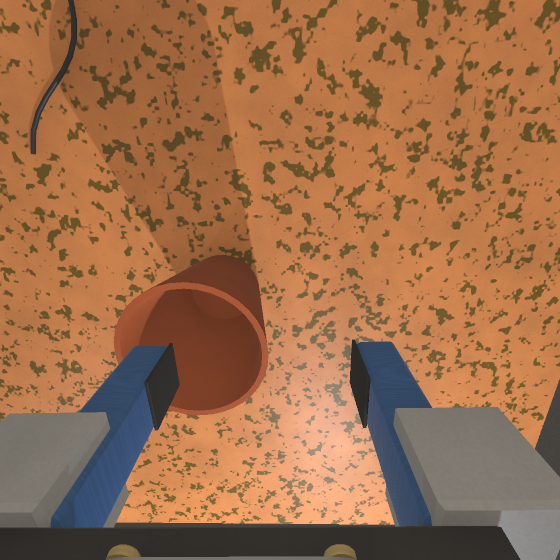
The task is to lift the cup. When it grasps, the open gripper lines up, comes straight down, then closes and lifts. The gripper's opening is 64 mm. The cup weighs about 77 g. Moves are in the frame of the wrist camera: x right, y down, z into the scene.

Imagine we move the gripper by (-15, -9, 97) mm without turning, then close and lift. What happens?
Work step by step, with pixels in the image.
Open fingertips: (201, 313) and (295, 311)
Their height above the table: 53 mm
Way in: clear.
The fingers overlap it by 44 mm from their tips.
Width at the pads: 7 mm
Once gripped, the pads press on it about 10° from head-on.
Weight: about 77 g
Center of mass: (212, 312), 37 mm horizontally from the middle of where it's gripped
The pads can hold that.
Answer: It's held firmly, and lifts cleanly.
